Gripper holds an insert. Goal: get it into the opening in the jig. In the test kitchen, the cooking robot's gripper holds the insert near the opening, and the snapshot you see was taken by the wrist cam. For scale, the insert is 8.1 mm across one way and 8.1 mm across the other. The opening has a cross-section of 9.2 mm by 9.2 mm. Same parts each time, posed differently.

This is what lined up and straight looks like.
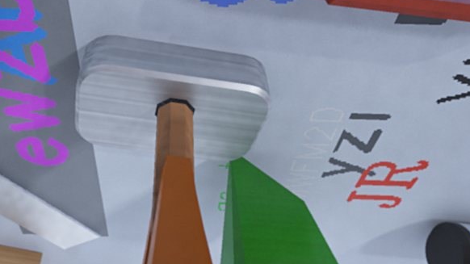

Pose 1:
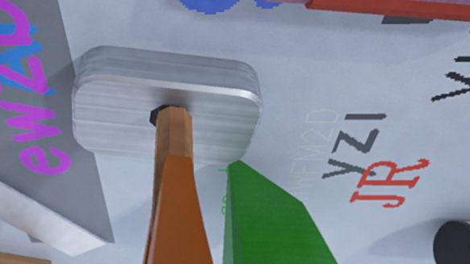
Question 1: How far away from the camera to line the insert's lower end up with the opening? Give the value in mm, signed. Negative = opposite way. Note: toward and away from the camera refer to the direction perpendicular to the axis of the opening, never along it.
1.3
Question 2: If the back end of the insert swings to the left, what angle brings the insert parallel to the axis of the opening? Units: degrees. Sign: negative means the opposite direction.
0
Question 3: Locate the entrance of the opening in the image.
[168, 118]
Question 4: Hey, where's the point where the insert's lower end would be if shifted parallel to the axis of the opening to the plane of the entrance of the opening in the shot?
[174, 114]
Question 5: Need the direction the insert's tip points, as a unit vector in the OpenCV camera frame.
[0.02, -0.68, 0.73]

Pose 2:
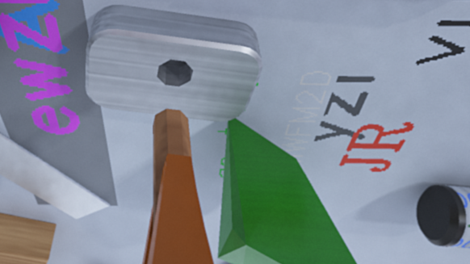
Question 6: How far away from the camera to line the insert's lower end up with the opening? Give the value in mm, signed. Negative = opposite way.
-1.2
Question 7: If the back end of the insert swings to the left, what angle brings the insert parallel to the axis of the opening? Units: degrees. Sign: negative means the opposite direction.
3
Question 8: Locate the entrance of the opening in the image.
[174, 73]
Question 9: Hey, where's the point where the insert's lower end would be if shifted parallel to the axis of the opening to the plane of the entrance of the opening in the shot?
[171, 76]
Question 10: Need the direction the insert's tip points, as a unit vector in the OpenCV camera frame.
[-0.03, -0.65, 0.76]

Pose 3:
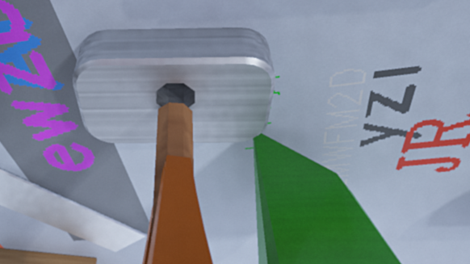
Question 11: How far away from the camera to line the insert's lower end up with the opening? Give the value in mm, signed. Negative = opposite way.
-4.2
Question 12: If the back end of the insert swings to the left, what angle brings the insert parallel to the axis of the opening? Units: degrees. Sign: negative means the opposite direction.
0
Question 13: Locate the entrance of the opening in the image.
[175, 97]
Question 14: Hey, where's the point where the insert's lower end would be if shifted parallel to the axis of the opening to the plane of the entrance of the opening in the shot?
[174, 109]
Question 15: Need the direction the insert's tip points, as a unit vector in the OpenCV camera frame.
[0.02, -0.73, 0.69]

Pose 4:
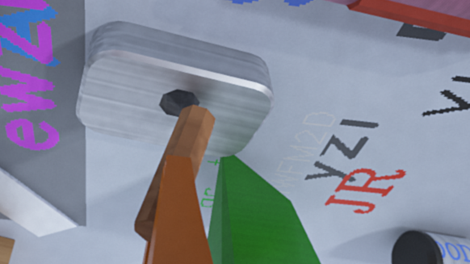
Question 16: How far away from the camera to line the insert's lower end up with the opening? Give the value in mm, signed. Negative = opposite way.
-1.2
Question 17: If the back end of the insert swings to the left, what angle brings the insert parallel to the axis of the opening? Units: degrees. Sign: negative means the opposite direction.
-17
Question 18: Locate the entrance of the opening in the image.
[179, 103]
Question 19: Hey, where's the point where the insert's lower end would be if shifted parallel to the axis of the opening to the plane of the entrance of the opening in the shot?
[197, 106]
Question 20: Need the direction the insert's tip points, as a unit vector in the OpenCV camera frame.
[0.31, -0.68, 0.66]

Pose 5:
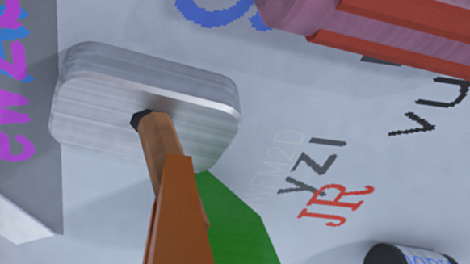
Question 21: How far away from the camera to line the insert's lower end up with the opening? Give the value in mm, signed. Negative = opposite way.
0.8
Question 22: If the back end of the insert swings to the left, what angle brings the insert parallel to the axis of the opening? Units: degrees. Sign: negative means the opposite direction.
14
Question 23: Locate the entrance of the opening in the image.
[149, 122]
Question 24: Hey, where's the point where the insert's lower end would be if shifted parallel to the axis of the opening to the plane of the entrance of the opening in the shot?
[154, 120]
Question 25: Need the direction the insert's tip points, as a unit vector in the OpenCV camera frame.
[-0.22, -0.61, 0.76]

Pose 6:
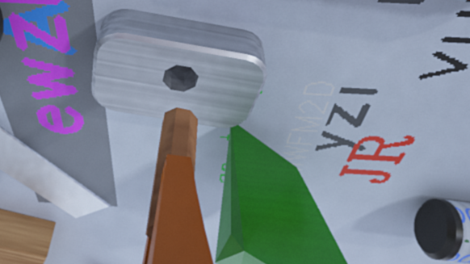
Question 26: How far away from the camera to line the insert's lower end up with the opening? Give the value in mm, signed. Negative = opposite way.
1.3
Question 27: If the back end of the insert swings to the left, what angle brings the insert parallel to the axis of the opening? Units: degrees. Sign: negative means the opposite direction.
-2
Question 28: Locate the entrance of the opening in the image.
[180, 78]
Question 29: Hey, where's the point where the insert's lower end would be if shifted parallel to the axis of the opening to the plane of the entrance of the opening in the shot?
[182, 75]
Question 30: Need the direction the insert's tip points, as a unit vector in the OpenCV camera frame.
[0.09, -0.66, 0.74]

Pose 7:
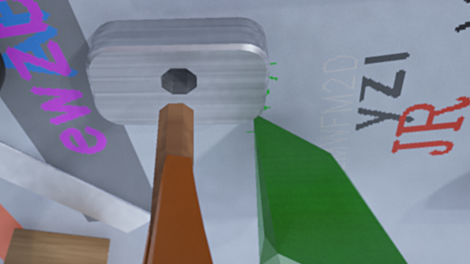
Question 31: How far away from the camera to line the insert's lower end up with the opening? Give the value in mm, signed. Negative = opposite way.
0.0
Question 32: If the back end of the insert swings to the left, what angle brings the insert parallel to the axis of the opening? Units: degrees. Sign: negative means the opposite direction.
0
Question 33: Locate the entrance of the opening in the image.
[178, 81]
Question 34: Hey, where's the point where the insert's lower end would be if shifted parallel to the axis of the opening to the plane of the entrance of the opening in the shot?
[178, 81]
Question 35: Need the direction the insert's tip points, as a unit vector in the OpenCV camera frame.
[0.05, -0.72, 0.69]
